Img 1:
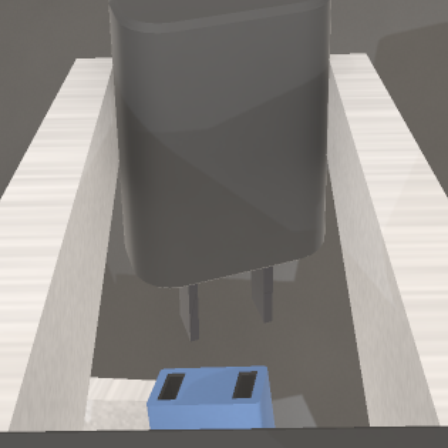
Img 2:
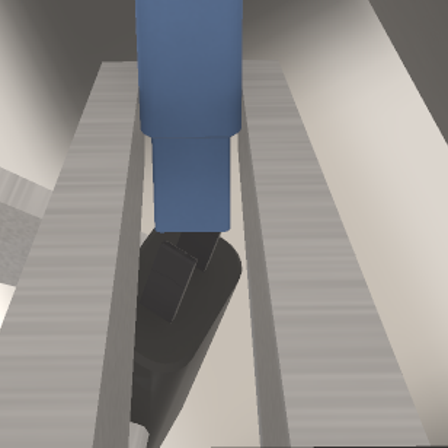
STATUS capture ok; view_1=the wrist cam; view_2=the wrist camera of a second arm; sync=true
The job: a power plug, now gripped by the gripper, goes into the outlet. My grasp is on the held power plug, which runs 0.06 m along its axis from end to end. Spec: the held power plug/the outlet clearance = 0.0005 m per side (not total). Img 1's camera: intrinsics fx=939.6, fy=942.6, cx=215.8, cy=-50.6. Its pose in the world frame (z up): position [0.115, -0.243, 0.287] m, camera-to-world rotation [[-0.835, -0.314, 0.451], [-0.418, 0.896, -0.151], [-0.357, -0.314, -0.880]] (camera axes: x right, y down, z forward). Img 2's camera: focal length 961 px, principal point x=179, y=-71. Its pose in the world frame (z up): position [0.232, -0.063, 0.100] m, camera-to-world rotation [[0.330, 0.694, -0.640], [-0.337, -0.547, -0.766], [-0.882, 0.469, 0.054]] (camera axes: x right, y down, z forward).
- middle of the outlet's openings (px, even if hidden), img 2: x=192, y=189
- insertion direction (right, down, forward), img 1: [0.13, 0.99, 0.09]
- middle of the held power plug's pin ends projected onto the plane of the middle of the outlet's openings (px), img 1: x=234, y=382

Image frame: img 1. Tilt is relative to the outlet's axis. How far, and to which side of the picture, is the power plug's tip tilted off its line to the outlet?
5° to the left

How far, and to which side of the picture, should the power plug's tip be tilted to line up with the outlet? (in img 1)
5° to the right
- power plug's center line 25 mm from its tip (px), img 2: x=161, y=316

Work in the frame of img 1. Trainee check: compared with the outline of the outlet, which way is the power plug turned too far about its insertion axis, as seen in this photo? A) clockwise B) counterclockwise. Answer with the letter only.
B

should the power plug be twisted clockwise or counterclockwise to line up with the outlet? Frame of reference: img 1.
clockwise
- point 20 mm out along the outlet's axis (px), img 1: x=192, y=271
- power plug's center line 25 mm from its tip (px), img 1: x=223, y=194
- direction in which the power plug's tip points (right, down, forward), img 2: [0.24, -0.81, -0.53]

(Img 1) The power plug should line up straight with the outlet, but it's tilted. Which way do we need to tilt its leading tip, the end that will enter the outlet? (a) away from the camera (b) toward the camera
b
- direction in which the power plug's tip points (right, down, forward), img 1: [0.02, 0.93, 0.37]
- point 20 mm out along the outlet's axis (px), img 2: x=193, y=287
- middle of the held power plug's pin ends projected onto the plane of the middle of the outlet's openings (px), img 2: x=196, y=171
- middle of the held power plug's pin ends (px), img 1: x=226, y=319
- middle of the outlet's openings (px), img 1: x=208, y=385

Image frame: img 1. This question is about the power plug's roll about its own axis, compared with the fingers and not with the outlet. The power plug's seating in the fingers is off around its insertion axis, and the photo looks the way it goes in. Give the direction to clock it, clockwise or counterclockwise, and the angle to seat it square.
clockwise, 18°

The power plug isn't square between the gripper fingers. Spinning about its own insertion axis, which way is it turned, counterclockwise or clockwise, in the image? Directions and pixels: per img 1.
counterclockwise
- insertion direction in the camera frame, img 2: [-0.02, -0.91, -0.41]
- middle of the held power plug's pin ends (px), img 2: x=196, y=225
